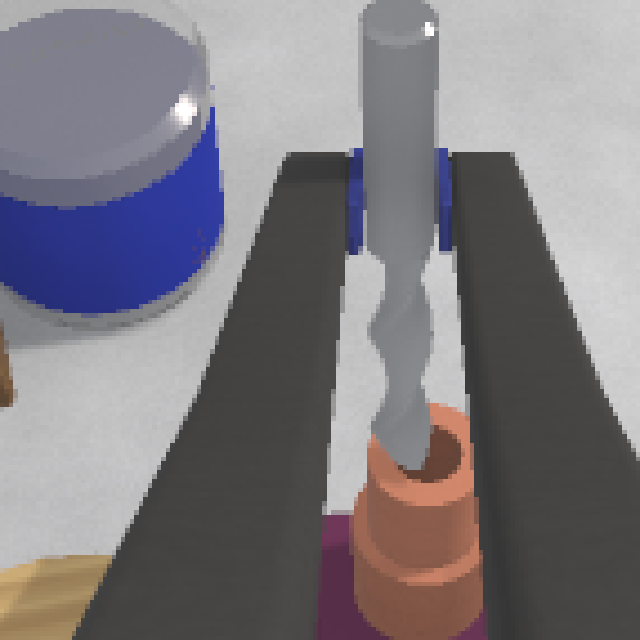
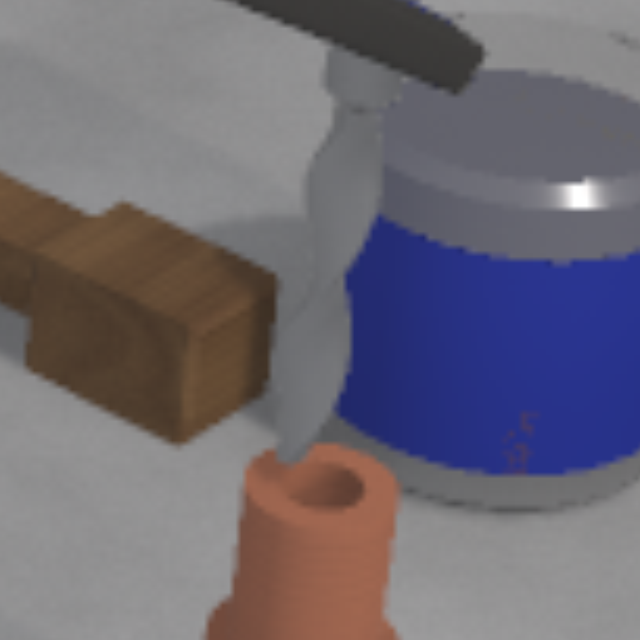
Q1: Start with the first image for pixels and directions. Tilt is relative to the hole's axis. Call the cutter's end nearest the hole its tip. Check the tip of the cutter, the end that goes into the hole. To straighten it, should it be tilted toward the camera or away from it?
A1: Away from it
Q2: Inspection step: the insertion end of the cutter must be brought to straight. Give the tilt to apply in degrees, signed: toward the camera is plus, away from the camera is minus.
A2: -5°
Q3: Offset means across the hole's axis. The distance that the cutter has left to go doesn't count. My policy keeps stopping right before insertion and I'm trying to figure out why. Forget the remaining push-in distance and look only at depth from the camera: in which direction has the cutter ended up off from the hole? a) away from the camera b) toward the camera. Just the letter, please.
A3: b
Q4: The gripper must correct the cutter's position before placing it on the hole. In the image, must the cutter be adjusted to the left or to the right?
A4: To the right
